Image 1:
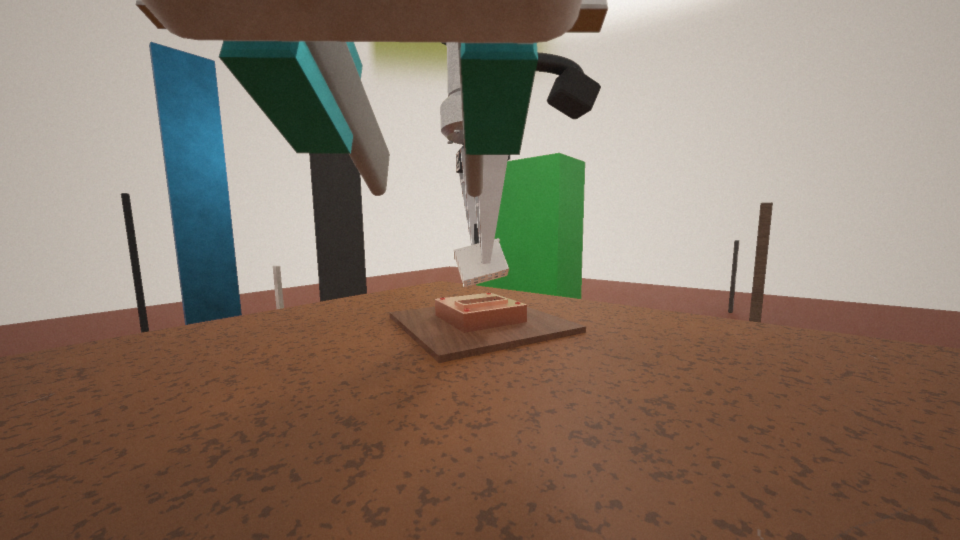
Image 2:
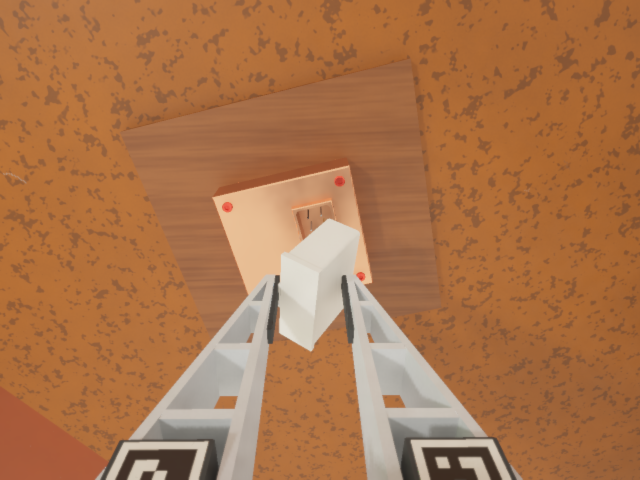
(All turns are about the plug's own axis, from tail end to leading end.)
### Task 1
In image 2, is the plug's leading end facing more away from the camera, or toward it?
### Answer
away
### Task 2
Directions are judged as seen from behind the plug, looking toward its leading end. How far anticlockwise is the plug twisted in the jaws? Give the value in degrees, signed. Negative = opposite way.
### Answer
-4
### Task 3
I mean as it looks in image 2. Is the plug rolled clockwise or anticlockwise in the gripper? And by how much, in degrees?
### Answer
clockwise, 4°
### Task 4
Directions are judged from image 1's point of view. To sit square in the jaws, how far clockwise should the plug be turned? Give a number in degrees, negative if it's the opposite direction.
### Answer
+4
